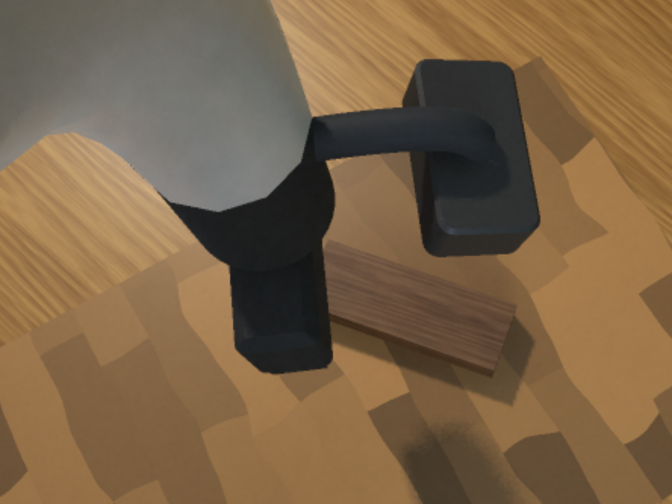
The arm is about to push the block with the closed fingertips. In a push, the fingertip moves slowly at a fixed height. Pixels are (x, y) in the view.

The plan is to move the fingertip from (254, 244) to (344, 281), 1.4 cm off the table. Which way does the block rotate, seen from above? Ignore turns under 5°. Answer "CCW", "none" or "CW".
none
